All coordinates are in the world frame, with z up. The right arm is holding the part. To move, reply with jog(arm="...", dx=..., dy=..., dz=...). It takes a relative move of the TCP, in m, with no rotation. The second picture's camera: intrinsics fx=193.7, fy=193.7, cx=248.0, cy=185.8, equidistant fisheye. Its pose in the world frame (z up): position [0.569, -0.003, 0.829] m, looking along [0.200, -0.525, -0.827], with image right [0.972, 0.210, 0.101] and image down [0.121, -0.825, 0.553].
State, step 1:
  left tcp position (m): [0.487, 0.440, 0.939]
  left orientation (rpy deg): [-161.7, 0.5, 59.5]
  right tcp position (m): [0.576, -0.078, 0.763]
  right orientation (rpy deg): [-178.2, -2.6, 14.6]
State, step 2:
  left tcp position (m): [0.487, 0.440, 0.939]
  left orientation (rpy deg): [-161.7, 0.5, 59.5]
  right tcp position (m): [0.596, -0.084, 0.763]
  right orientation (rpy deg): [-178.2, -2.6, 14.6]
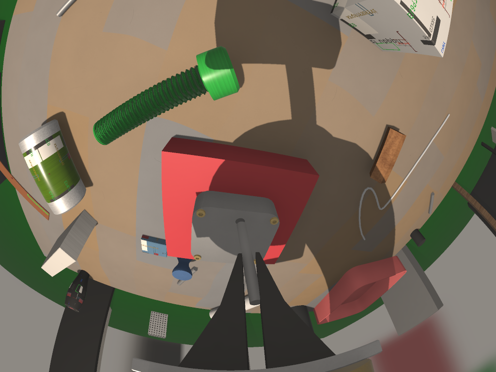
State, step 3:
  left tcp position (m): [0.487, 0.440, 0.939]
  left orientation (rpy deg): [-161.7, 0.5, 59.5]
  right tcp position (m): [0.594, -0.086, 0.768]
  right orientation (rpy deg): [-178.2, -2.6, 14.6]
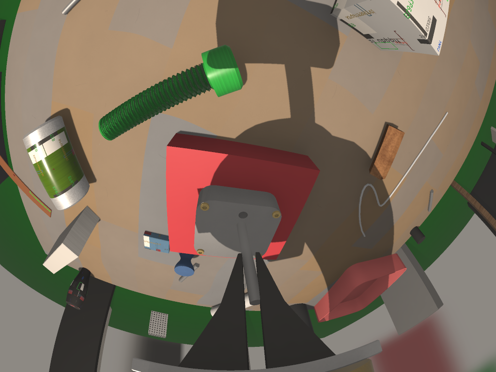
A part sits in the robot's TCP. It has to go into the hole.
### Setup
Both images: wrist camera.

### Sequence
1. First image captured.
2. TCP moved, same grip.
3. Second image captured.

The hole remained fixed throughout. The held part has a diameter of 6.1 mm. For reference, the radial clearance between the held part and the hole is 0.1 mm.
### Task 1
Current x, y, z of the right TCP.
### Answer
[0.594, -0.086, 0.768]
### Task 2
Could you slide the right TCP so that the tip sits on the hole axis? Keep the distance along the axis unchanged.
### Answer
jog(arm="right", dx=0.002, dy=0.000, dz=0.000)
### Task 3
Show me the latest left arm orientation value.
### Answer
[-161.7, 0.5, 59.5]
